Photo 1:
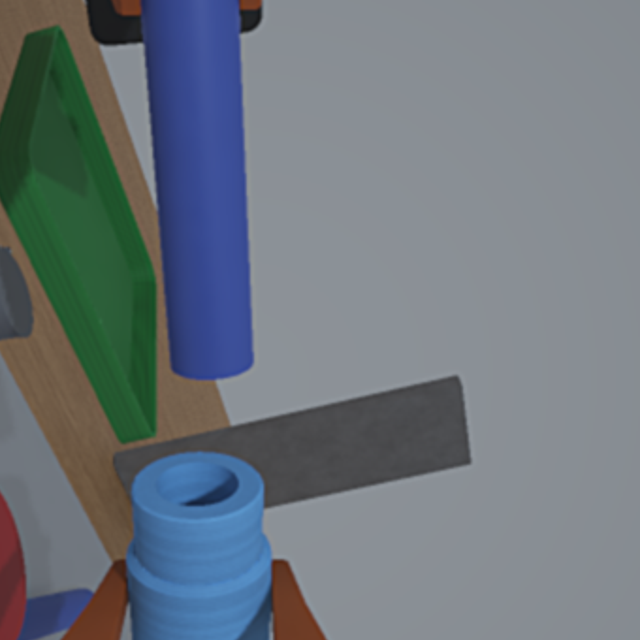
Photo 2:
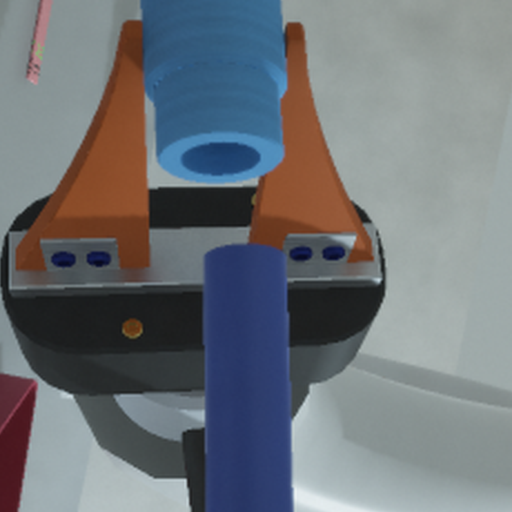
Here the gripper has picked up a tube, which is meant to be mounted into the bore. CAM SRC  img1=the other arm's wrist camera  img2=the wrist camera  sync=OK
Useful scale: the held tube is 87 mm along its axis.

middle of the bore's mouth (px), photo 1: (197, 483)
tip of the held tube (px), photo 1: (212, 363)
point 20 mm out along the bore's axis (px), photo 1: (194, 370)
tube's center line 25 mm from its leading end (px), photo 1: (202, 204)
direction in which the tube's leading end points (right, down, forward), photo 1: [0.04, 0.92, 0.40]
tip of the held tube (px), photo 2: (244, 258)
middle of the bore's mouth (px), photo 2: (220, 159)
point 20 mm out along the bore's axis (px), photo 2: (227, 272)
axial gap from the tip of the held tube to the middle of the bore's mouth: 19.1 mm
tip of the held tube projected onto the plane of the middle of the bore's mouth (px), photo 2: (237, 147)
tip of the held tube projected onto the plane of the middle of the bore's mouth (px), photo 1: (213, 468)
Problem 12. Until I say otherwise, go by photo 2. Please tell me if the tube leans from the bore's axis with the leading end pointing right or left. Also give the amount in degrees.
2° right
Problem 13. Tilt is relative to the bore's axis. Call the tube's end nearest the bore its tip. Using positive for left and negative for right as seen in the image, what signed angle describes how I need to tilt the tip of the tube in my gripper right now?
2°
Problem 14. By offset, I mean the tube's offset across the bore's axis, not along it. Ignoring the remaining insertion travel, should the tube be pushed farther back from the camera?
Yes.
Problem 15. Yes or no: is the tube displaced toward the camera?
Yes
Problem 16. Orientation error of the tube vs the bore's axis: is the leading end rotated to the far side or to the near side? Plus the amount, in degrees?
1° to the far side
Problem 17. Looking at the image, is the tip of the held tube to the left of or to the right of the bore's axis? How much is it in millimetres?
2.9 mm right
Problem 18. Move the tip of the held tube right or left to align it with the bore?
left
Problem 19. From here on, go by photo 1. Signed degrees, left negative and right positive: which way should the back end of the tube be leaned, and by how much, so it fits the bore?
+2°
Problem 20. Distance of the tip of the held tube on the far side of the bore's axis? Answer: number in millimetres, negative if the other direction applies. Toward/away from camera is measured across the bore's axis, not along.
4.5
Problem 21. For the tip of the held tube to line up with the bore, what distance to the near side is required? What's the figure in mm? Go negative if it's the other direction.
4.5
